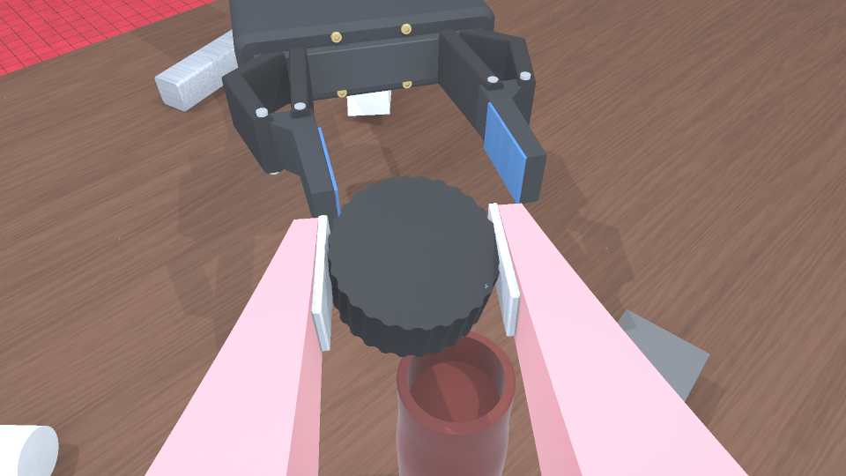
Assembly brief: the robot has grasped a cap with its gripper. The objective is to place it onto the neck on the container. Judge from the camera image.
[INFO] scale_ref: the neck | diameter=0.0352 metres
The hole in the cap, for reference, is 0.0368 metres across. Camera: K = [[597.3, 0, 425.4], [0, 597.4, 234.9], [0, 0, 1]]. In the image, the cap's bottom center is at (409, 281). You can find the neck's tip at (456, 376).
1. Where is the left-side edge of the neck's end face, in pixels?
(398, 375)

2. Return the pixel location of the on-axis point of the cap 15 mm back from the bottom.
(414, 255)

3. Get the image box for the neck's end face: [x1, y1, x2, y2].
[399, 329, 513, 430]

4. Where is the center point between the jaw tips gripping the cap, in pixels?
(409, 229)

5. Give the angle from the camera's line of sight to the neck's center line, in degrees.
30°

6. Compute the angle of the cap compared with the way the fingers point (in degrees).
72°

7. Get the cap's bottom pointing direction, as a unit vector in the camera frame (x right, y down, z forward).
[-0.10, 0.49, 0.87]

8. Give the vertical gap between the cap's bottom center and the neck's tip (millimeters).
34.5 mm

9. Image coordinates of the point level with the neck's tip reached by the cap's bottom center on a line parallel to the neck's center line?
(411, 353)

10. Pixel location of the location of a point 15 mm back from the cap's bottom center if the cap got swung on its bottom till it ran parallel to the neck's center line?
(408, 242)

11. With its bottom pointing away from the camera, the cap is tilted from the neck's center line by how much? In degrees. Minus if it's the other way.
14

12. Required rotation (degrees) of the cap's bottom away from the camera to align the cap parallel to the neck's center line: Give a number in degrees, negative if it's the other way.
-14

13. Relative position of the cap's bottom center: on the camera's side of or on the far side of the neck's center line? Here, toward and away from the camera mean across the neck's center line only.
far side

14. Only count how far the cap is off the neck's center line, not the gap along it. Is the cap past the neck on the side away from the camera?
Yes
